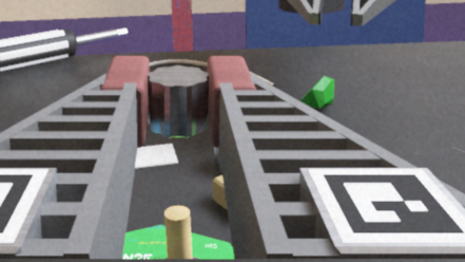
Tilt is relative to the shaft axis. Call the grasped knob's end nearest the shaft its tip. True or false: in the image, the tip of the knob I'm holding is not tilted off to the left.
False
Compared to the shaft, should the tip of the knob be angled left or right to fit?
Right.
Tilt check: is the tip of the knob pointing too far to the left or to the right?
left
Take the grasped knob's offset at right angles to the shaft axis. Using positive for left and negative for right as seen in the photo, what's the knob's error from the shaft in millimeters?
-1.6 mm
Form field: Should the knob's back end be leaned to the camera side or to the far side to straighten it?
The back end should be leaned 2° to the far side.
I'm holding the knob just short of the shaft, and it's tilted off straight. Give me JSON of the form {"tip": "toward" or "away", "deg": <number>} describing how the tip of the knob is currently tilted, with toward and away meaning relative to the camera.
{"tip": "away", "deg": 2}
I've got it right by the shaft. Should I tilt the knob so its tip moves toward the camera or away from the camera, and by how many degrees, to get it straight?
Tip toward the camera, 2°
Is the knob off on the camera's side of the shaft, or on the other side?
the camera's side
